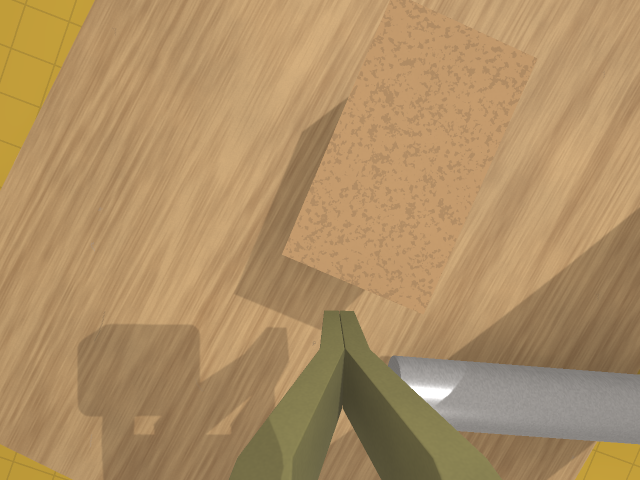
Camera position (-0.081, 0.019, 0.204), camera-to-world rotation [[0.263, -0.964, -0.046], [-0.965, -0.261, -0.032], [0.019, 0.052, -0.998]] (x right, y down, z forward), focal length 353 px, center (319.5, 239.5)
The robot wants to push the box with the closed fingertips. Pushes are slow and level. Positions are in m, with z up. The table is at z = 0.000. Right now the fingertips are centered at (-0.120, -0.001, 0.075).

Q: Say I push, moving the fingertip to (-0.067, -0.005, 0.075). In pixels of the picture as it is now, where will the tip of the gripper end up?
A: (387, 203)

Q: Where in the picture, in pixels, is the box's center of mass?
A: (383, 173)

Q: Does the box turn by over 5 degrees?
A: No.

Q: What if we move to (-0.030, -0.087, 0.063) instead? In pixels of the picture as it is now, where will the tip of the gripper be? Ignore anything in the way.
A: (600, 169)

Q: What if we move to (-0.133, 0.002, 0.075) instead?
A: (320, 367)

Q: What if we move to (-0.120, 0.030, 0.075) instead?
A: (256, 315)

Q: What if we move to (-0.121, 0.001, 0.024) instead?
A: (326, 306)
